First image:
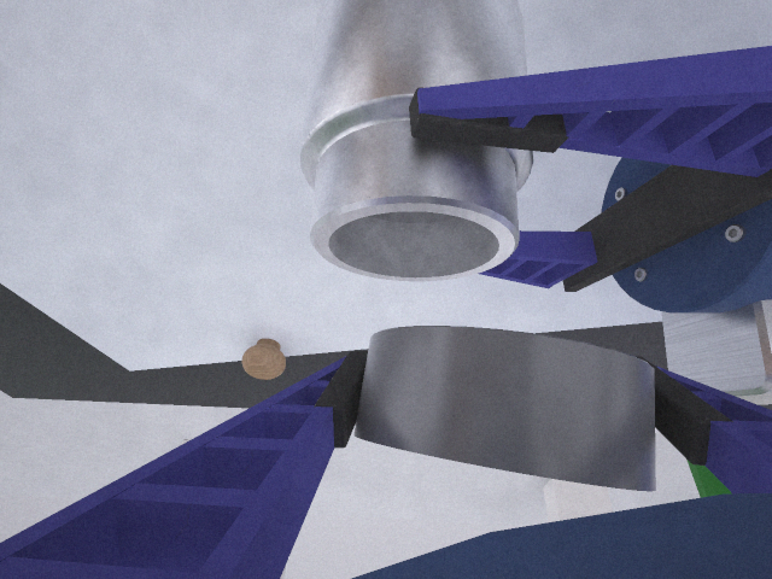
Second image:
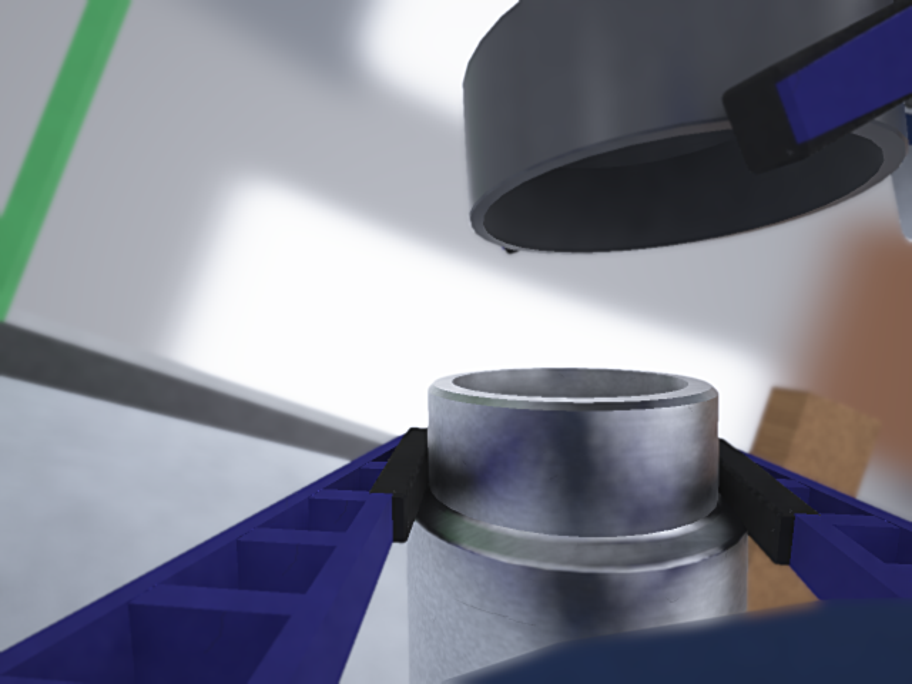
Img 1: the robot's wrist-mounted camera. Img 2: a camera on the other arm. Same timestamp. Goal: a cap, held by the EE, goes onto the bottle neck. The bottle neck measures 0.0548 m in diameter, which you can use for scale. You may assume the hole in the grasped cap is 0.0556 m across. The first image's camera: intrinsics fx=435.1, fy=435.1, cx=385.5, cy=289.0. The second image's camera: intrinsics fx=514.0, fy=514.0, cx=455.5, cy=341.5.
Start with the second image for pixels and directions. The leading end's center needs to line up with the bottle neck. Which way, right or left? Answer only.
Left
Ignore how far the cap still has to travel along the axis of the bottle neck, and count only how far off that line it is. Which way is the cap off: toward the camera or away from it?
Toward the camera, 15.0 mm.
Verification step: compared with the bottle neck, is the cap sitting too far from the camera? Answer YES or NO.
NO
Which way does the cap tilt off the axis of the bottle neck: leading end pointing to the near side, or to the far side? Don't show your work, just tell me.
Near side
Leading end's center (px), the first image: (500, 358)
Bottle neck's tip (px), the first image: (412, 250)
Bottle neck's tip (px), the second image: (564, 379)
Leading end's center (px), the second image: (657, 210)
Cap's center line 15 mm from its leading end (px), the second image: (650, 119)
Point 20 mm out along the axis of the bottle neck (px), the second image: (564, 278)
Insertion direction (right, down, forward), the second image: [0.02, 1.00, 0.05]
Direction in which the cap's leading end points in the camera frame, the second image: [0.05, 1.00, -0.06]
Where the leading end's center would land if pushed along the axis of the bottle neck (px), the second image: (656, 393)
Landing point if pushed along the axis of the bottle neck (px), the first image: (495, 241)
